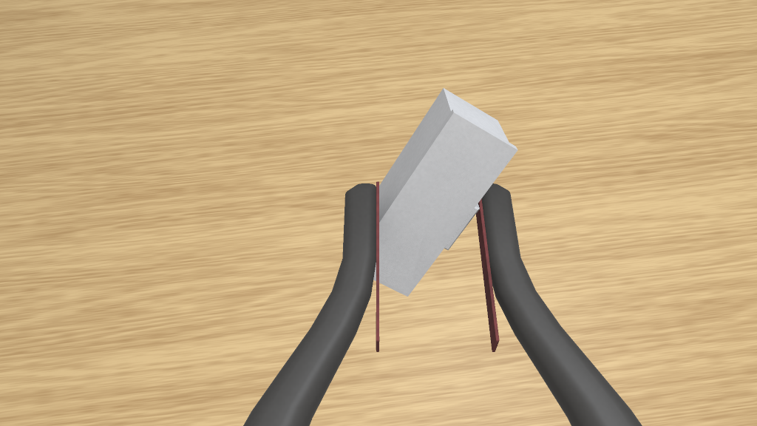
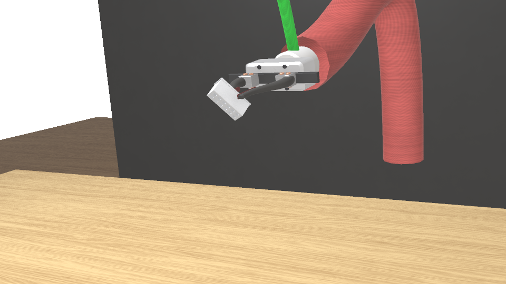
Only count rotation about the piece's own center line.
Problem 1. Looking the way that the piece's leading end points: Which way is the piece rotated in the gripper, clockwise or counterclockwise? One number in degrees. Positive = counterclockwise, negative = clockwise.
-31
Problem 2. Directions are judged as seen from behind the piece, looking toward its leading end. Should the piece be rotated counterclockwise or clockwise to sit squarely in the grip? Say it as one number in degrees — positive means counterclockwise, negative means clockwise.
31
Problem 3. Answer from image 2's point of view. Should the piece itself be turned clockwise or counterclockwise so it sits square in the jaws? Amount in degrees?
Clockwise, 31°
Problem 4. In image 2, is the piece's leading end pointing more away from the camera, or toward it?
Toward
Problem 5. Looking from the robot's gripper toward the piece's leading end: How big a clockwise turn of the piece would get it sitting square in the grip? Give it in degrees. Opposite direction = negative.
-31
